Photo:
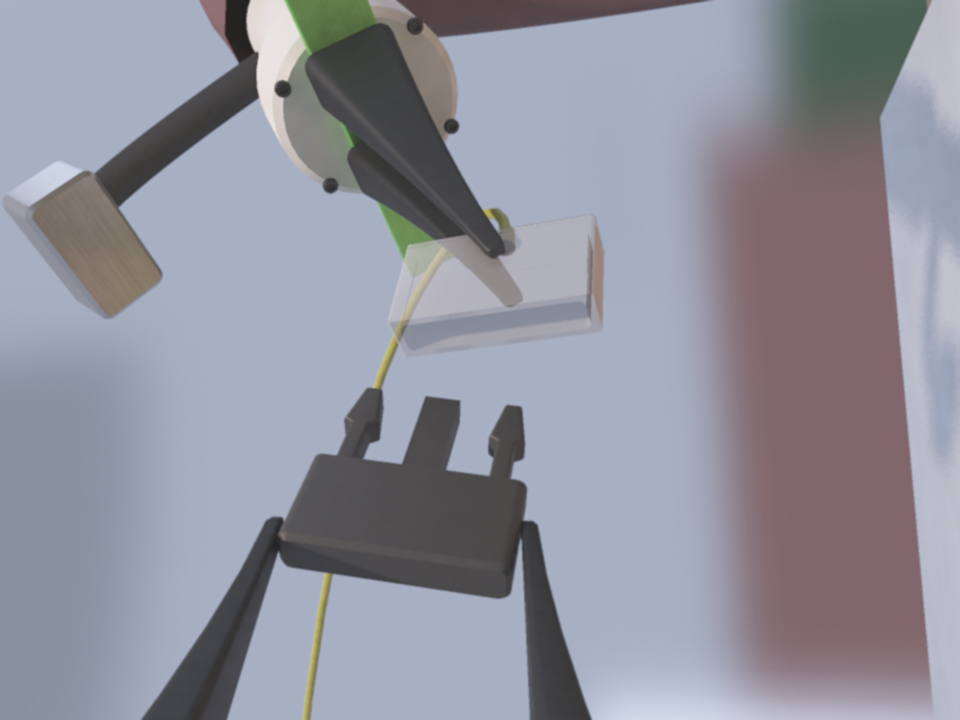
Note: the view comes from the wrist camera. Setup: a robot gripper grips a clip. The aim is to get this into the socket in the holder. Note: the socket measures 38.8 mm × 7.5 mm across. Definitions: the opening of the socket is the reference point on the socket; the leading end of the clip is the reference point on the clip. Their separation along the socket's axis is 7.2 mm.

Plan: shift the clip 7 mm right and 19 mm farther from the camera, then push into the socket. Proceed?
No. That move goes the wrong way. Tilt the clip's tail end 4° right and 10° farther from the camera, pivoting on its leading end. Roll it 17° counterclockwise, as seen from its tail end. Move the clip 7 mm right and 19 mm closer to the camera. Then slide it straight in.

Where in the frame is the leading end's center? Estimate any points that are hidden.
(443, 407)

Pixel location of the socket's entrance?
(493, 327)

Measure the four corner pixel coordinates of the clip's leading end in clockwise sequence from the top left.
(365, 386), (522, 406), (521, 428), (367, 408)

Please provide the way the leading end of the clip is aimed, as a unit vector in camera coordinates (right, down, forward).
[0.16, -0.58, 0.80]

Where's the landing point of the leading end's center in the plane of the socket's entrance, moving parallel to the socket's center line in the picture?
(448, 382)
